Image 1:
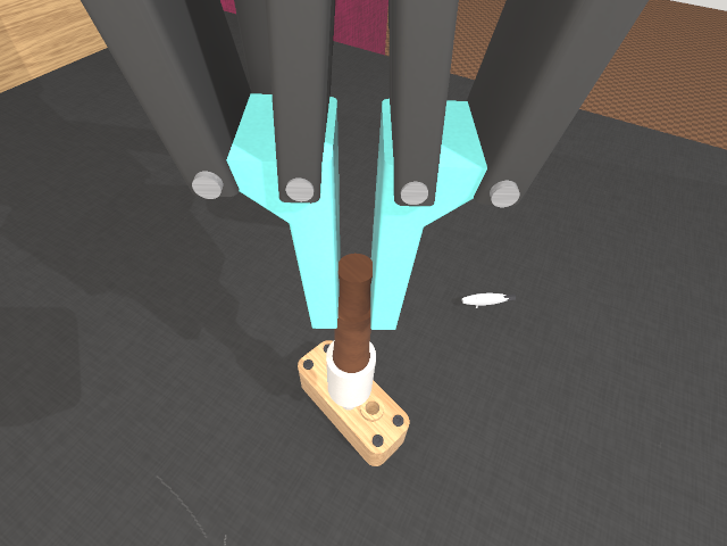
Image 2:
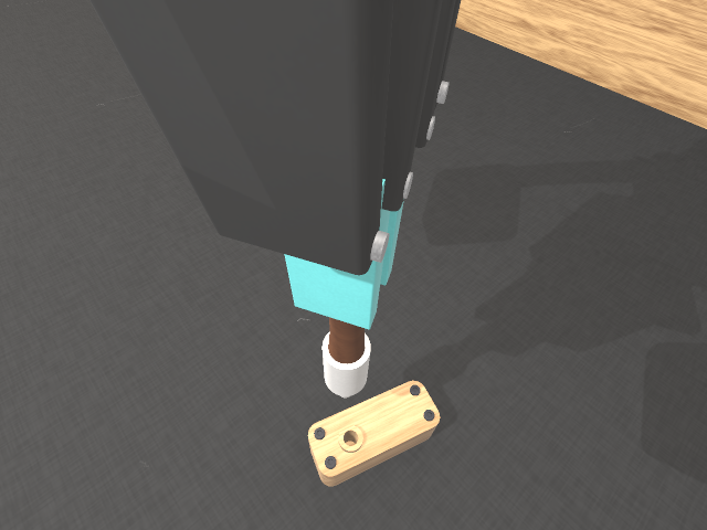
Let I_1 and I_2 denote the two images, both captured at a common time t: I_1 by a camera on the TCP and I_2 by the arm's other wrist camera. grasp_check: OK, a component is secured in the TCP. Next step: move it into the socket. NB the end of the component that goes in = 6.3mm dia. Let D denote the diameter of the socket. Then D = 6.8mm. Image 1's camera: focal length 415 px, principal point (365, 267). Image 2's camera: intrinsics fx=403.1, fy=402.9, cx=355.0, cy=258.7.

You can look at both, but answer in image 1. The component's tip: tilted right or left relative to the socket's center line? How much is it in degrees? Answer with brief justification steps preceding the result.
Tip at (348, 403)
50 mm back along its center line: (351, 343)
If it were straight, that would be at (349, 343)
The difference has a component of 2.5 px right
At about 3.06 px/mm, that's 2.5 / 3.06 = 0.8 mm
Its top leans asin(0.8 / 50) = 1° that way, so its tip points left
Final answer: Left, 1°
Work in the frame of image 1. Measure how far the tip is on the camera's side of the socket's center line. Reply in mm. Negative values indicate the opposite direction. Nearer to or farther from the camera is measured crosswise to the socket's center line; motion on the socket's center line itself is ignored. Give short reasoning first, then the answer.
Image 1: tip at (348, 403), socket at (372, 407)
Image 2: tip at (345, 391), socket at (350, 437)
Let g be the gap along the axis, d the offset away from image 1's camera, and s the offset to the right in image 1
s ≈ -10.6 mm
In image 1 it looks 0.5 mm out along the axis: 0.36 g + 0.93 d + 0.07 s = 0.5
In image 2 it looks 18.2 mm out along the axis: 0.28 g - 0.29 d - 0.92 s = 18.2
Solving: g = 22.5 mm, d = -7.4 mm
Final answer: 7.4
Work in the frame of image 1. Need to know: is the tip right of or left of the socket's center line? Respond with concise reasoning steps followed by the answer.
Tip at (348, 403), socket at (372, 407)
Gap along the axis ≈ 22.8 mm
Pushed straight in, it lands at (348, 422)
Its miss has a component of 22.7 px left
Scale that way ≈ 2.14 px/mm
Offset = 22.7 / 2.14 = 10.6 mm
Final answer: Left
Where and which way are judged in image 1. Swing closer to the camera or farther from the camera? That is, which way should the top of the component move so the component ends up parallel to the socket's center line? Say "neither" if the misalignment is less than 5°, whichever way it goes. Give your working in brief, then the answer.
If it were straight, the component would be seen about 22° from end-on
It's seen about 22° from end-on
Its top leans 22 - 22 = 0°
Final answer: neither
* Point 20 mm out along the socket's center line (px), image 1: (374, 390)
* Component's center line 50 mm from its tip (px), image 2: (346, 335)
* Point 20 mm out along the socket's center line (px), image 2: (352, 423)
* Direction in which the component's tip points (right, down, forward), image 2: [-0.03, 0.63, 0.78]
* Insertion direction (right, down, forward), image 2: [-0.04, 0.64, 0.77]
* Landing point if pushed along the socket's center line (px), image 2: (344, 409)
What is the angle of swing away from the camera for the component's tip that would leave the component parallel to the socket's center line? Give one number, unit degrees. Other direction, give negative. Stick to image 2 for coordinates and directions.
-1
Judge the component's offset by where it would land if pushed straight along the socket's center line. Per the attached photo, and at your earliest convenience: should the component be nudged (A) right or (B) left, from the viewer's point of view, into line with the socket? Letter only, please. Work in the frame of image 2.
A
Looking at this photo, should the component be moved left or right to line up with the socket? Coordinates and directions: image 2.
It should be moved right.
